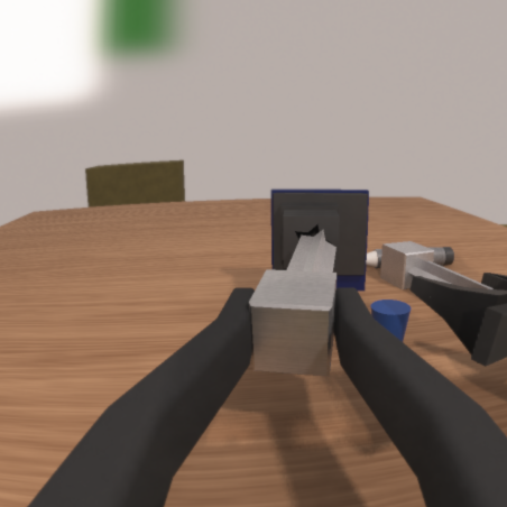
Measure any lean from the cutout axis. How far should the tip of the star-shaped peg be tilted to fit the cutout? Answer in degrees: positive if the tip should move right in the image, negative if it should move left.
-8°

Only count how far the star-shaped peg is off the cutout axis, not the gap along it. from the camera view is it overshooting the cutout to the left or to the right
to the right

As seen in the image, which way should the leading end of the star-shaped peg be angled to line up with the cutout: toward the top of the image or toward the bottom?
bottom
